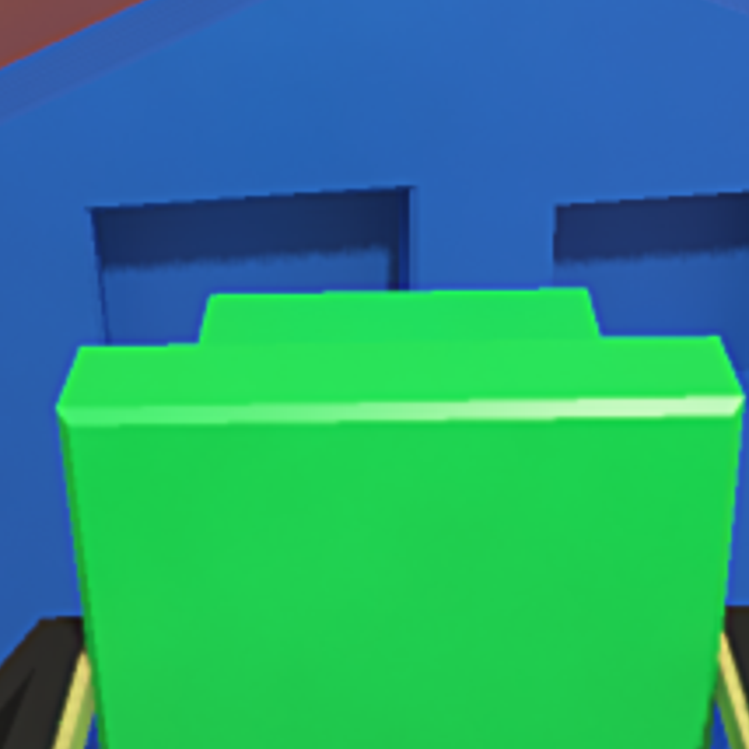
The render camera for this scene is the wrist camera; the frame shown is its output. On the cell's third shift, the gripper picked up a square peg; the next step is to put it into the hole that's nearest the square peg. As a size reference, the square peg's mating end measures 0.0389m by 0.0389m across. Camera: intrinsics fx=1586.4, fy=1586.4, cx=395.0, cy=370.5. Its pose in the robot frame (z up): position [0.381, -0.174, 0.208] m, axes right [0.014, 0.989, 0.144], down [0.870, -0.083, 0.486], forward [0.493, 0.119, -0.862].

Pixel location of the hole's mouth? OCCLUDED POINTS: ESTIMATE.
(260, 344)

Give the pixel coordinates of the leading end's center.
(400, 449)

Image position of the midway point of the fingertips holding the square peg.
(403, 630)

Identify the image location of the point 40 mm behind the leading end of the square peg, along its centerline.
(404, 678)

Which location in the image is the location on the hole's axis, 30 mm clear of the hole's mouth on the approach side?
(279, 466)

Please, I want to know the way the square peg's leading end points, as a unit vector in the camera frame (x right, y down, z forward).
[0.00, -0.45, 0.89]

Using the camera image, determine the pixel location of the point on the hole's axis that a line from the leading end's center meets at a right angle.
(286, 512)

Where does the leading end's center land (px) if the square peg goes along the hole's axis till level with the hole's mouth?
(356, 290)

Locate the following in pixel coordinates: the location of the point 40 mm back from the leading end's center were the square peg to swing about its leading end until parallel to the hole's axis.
(467, 691)

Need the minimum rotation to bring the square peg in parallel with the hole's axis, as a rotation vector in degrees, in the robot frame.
[-8, 3, 0]

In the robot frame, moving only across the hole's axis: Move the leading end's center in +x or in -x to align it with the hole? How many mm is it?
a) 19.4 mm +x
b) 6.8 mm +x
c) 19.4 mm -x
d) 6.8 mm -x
b

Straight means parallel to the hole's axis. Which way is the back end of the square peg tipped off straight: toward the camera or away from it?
The back end is tipped toward the camera.

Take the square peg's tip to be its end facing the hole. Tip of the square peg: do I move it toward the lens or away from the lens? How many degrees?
Toward the lens, 4°

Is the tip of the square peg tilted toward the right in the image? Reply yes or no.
yes

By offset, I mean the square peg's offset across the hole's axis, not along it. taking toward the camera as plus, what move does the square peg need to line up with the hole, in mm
-4.9 mm

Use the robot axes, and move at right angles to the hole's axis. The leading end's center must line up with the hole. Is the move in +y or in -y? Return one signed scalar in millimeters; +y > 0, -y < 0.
-12.9

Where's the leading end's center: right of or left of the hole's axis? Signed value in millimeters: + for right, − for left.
13.8

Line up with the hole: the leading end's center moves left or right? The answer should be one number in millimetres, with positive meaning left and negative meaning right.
13.8

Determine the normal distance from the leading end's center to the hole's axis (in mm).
14.6 mm
